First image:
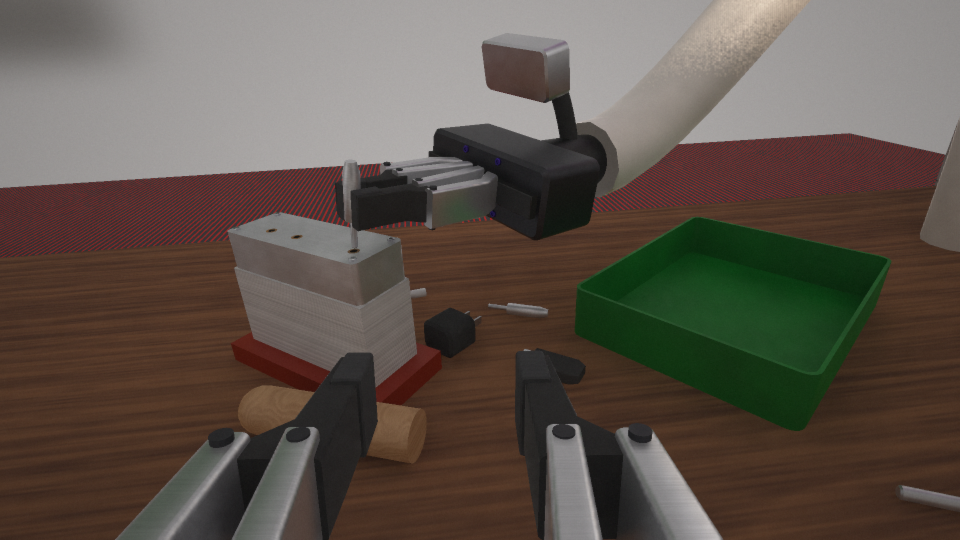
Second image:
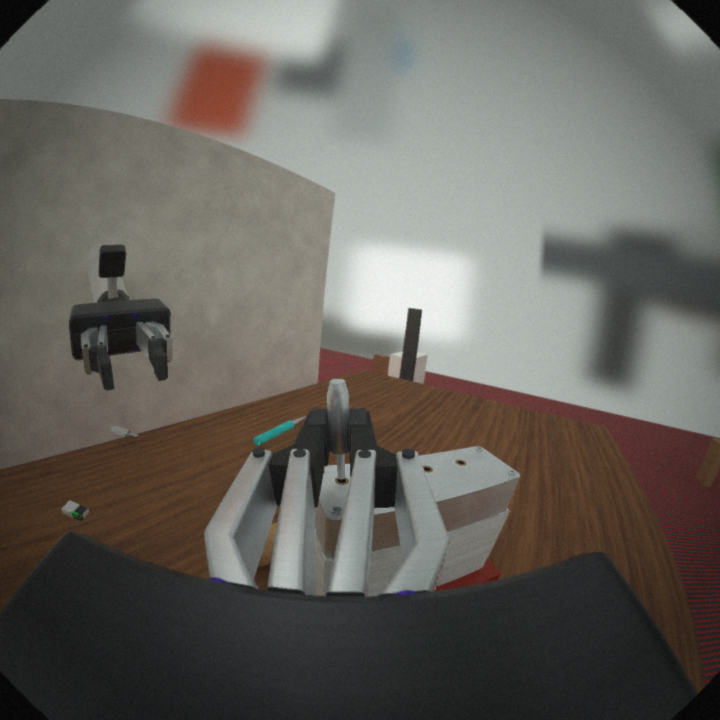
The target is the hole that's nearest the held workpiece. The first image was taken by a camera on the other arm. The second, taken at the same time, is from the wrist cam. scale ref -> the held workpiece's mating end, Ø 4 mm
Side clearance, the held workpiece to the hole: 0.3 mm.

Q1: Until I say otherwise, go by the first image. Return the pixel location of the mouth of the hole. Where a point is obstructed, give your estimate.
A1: [353, 251]
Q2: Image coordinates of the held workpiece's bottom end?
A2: [354, 247]
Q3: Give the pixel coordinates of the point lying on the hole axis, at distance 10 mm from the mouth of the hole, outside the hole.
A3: [351, 235]
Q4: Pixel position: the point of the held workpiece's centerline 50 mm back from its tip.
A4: [350, 167]
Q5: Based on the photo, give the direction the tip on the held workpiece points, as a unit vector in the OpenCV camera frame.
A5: [-0.08, 0.88, 0.47]
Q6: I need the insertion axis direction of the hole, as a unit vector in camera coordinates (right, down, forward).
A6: [0.04, 0.90, 0.43]
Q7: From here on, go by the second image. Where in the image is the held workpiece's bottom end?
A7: [341, 477]
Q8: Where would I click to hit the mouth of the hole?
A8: [341, 480]
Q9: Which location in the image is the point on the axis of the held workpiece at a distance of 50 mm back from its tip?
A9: [337, 388]
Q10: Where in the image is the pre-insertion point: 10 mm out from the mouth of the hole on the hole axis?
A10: [343, 465]
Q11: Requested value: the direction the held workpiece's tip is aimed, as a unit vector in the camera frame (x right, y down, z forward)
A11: [0.01, 0.96, 0.26]
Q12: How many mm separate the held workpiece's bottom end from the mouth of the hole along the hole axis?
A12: 2.4 mm
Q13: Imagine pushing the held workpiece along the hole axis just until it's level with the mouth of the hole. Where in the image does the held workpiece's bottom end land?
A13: [341, 481]
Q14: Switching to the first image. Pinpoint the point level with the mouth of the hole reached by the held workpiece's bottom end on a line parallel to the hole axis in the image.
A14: [355, 250]
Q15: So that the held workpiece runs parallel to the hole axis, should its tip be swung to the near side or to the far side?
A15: near side
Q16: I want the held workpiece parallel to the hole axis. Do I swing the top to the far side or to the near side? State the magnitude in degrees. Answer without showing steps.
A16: far side, 4.4°
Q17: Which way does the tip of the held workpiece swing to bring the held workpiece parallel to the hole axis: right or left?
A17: right
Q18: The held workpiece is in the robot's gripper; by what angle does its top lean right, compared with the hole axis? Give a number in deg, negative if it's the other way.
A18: 5.4
